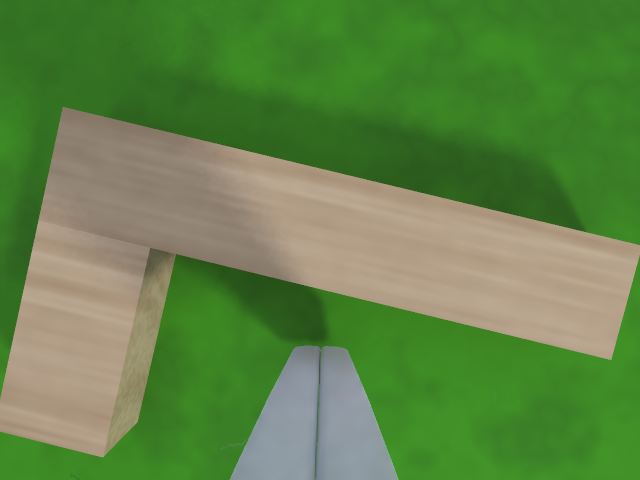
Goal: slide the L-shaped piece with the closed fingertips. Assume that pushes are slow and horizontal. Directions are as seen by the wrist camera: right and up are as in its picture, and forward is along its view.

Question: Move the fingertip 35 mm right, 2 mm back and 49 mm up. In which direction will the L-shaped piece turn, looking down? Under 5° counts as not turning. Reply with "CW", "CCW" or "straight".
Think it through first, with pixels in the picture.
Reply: The push goes from [320, 357] to [465, 161].
In the picture, it goes mostly up.
The center of mass is at [268, 259].
The push's line passes right of the center of mass.
Pushing up, right of the center of mass, turns it counterclockwise.
Answer: CCW
